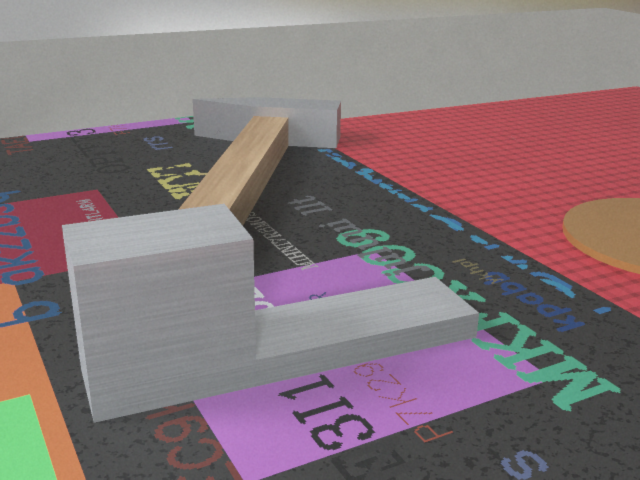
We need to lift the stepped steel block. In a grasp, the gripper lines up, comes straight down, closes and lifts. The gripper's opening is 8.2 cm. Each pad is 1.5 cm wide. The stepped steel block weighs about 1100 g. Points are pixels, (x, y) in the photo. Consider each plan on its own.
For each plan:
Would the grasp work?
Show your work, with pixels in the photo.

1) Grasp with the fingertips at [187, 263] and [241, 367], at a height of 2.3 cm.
Way in: clear.
The fingers overlap it by 3.5 cm from their tips.
Width at the pads: 3.3 cm
Once gripped, the pads press on it head-on.
Weight: about 1100 g
Center of mass: [212, 312], 0.1 cm horizontally from the middle of where it's gripped
The pads can hold that.
Answer: Yes.

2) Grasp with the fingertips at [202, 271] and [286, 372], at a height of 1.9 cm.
Way in: clear.
The fingers overlap it by 3.9 cm from their tips.
Width at the pads: 3.4 cm
Once gripped, the pads press on it head-on.
Weight: about 1100 g
Center of mass: [212, 312], 0.9 cm horizontally from the middle of where it's gripped
The pads can hold that.
Answer: Yes.

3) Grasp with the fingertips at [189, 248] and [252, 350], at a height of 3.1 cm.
Way in: clear.
The fingers overlap it by 2.6 cm from their tips.
Width at the pads: 3.3 cm
Once gripped, the pads press on it head-on.
Weight: about 1100 g
Center of mass: [212, 312], 0.2 cm horizontally from the middle of where it's gripped
The pads can hold that.
Answer: Yes.

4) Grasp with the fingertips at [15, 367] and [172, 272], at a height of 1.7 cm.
Way in: clear.
The fingers overlap it by 4.1 cm from their tips.
They meet a corner or a slope.
That's too steep for friction to hold.
Answer: No.

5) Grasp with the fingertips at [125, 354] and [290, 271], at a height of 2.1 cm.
Way in: a finger hits the stepped steel block at [122, 259].
Answer: No.

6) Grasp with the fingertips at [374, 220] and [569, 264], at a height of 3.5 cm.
Way in: clear.
Between the pads: nothing. They close 2.4 cm short of it.
Answer: No.
